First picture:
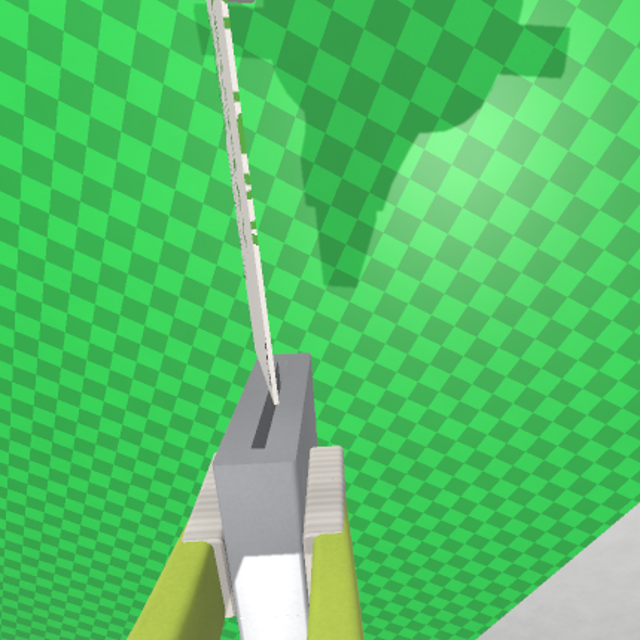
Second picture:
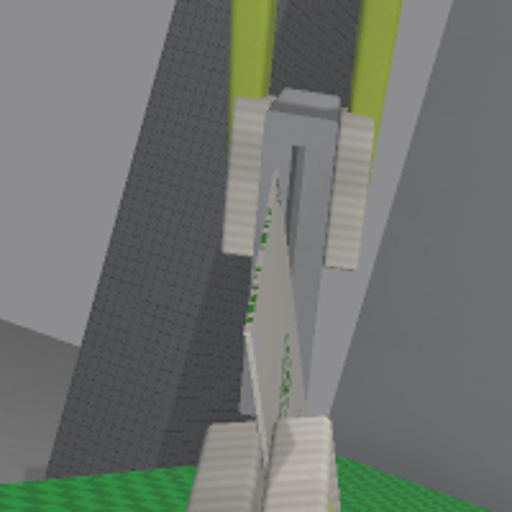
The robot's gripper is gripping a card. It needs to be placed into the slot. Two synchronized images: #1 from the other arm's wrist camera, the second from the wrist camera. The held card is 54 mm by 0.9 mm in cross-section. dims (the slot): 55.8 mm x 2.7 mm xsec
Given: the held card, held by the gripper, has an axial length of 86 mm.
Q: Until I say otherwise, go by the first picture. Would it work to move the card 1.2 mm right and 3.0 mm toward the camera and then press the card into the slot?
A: No. Tilt the card's tail end 4 degrees toward the camera, pivoting on its tip. Roll it 12 degrees clockwise, as seen from its tail end. Then make that move, and slide it straight in.
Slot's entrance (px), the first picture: (272, 396)
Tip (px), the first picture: (265, 372)
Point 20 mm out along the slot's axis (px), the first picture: (263, 310)
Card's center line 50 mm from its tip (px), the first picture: (232, 134)
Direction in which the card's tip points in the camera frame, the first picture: [0.06, 0.93, 0.35]
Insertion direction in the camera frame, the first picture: [0.02, 0.91, 0.42]
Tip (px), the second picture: (291, 294)
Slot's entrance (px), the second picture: (286, 275)
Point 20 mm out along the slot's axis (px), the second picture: (279, 301)
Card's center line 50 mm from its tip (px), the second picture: (282, 398)
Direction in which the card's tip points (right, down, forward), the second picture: [-0.12, -0.46, 0.88]
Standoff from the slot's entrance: 4.8 mm
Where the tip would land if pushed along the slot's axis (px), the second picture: (292, 288)
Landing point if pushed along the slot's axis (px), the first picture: (267, 392)
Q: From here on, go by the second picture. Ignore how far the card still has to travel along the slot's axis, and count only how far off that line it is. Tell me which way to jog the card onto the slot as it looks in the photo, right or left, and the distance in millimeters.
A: Left, 1.9 millimeters
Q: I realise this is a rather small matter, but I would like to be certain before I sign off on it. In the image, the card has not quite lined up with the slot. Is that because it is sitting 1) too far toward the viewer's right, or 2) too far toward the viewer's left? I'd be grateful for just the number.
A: 1
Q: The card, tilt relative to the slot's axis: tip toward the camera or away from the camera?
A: Toward
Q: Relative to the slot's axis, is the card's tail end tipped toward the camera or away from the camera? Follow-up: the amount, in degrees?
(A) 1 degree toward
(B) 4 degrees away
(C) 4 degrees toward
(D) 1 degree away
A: B
